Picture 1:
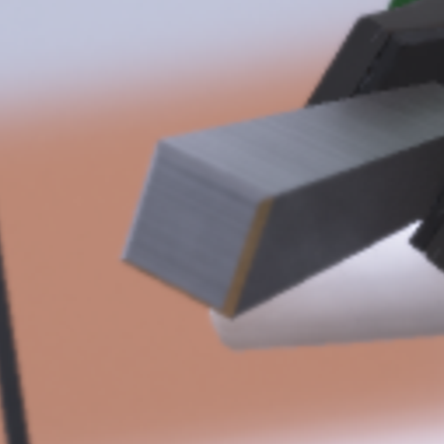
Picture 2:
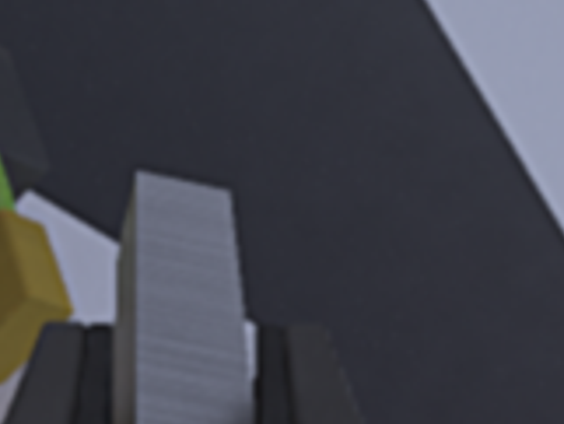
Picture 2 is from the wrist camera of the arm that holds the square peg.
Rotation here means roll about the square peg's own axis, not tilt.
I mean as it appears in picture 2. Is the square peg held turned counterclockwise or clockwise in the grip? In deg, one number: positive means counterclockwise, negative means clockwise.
-13

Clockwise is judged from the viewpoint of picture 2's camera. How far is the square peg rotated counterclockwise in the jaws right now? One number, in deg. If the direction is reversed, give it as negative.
-13

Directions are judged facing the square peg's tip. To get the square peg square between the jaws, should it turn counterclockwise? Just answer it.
no

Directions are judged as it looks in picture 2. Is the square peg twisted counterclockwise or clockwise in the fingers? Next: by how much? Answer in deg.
clockwise, 13°
